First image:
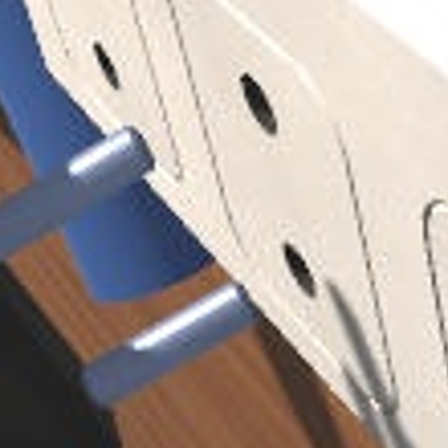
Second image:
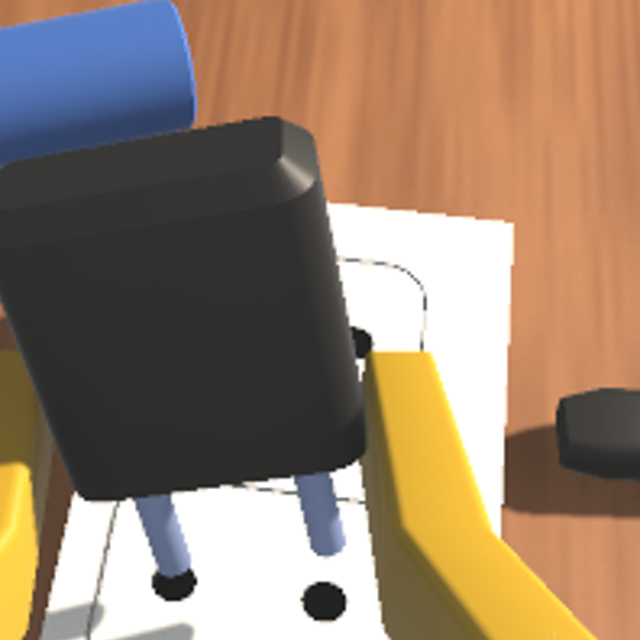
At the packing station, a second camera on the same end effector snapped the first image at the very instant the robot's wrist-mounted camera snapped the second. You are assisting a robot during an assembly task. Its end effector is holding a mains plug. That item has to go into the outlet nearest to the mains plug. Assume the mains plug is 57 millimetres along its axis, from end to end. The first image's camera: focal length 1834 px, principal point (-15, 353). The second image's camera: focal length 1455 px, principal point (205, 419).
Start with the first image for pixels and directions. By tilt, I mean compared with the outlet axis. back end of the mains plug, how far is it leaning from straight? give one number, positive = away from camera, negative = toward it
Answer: +19°

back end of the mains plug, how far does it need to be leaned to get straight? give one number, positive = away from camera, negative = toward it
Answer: -19°

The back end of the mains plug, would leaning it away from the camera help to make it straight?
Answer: No

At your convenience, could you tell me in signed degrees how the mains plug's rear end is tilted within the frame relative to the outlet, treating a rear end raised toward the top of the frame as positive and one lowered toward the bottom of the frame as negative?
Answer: -3°

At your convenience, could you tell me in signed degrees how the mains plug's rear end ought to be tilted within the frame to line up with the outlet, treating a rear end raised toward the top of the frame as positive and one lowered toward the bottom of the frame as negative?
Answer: +3°

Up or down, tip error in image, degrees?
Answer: Up 3°

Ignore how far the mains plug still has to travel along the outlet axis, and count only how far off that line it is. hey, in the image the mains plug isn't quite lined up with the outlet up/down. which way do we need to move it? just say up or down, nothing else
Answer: down

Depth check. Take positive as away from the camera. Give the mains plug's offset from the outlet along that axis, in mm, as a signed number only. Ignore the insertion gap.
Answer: +1

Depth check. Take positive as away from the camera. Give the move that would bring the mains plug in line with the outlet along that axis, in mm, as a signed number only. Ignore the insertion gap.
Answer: -1
